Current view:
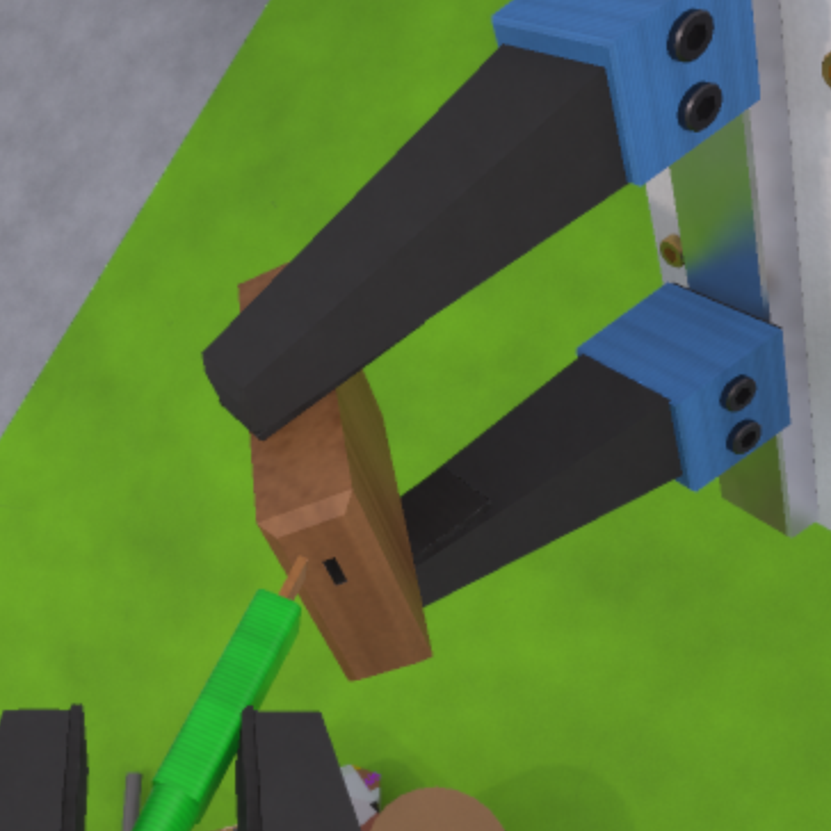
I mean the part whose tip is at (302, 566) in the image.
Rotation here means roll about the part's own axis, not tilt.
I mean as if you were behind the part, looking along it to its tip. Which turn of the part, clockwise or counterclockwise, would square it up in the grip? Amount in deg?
clockwise, 3 deg
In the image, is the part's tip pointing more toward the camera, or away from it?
away
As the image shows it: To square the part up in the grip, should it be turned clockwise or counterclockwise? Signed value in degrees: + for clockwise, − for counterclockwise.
3
